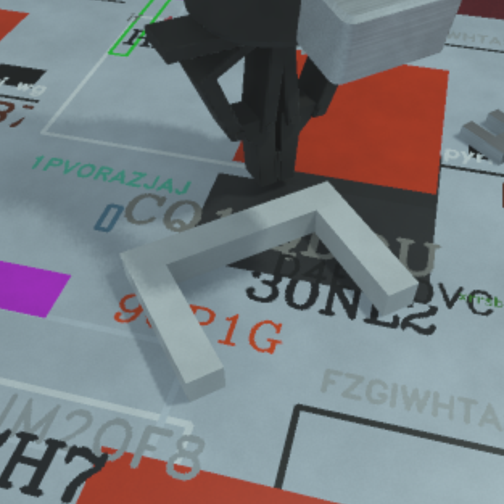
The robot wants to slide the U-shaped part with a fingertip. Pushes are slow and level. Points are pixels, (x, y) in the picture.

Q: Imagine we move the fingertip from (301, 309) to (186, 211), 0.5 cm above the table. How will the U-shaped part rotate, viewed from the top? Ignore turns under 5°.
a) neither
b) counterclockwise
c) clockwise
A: a
